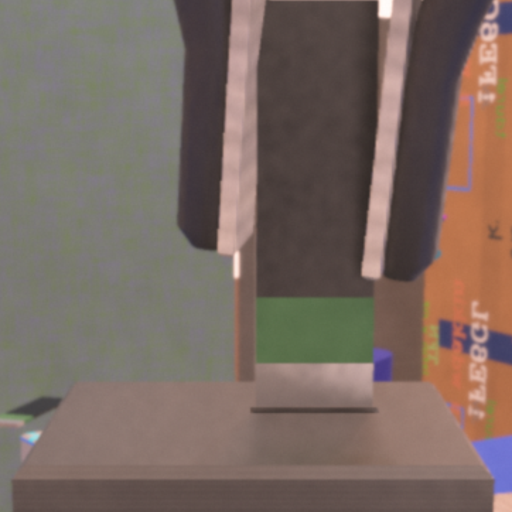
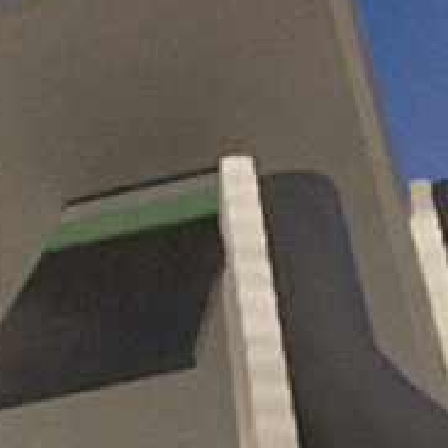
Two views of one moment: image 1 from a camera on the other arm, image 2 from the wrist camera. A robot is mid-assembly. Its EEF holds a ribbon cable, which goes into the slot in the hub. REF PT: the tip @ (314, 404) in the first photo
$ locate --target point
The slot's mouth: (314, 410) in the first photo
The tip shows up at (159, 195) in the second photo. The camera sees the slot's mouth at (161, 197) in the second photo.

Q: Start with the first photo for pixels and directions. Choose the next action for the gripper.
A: It's lined up and straight, so slide it straight in.

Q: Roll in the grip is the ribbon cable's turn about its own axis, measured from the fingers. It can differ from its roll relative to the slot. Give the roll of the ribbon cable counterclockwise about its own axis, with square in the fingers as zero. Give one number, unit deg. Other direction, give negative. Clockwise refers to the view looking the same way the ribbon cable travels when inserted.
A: +14
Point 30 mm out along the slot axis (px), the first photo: (317, 75)
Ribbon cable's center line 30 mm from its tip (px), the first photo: (317, 70)
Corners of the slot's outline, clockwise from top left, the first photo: (253, 408), (374, 408), (375, 412), (253, 412)
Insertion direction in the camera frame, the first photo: [0.00, 0.98, 0.20]
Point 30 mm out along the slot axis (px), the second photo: (93, 347)
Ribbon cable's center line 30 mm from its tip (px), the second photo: (91, 345)
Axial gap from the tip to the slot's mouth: 0 mm
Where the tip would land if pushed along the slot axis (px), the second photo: (160, 193)
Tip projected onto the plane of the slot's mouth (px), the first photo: (314, 409)

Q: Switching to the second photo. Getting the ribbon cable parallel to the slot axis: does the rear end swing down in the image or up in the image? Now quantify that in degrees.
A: 0°
